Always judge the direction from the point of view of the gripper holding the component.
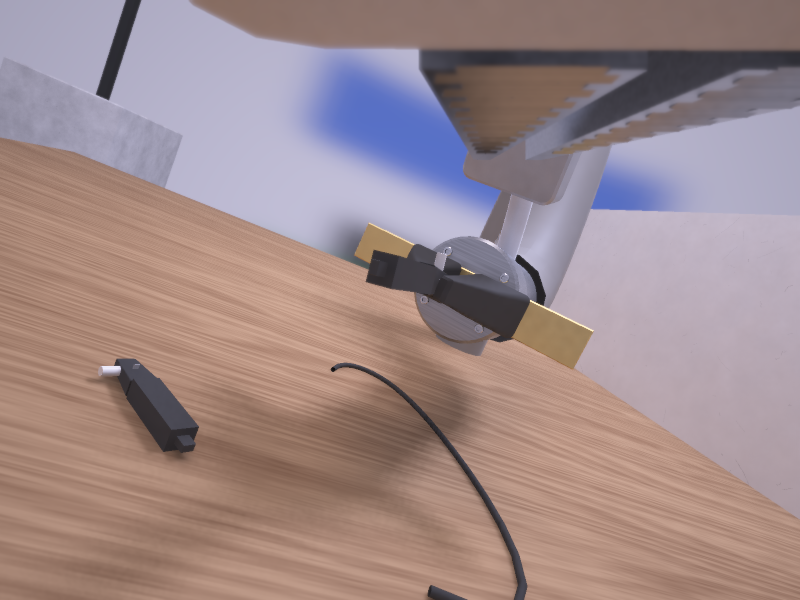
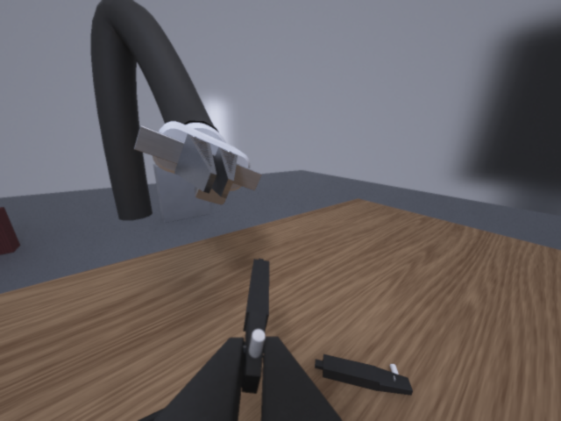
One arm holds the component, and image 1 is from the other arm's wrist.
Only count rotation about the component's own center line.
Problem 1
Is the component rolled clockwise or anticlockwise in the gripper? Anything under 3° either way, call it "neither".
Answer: Clockwise

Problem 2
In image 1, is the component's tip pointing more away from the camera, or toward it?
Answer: Toward
